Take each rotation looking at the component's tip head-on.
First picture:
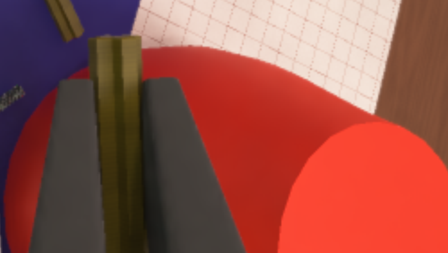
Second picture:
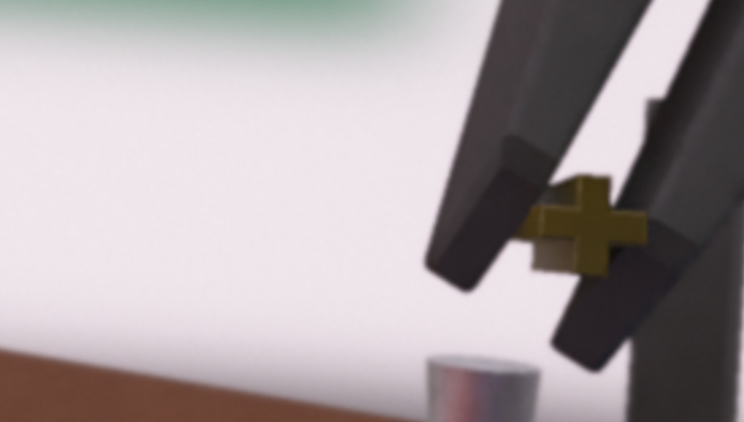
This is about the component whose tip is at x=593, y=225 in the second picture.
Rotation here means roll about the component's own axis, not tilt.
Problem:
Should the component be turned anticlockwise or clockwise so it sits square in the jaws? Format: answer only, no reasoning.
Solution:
Clockwise
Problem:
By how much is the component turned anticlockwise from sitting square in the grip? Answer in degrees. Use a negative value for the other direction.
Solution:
28
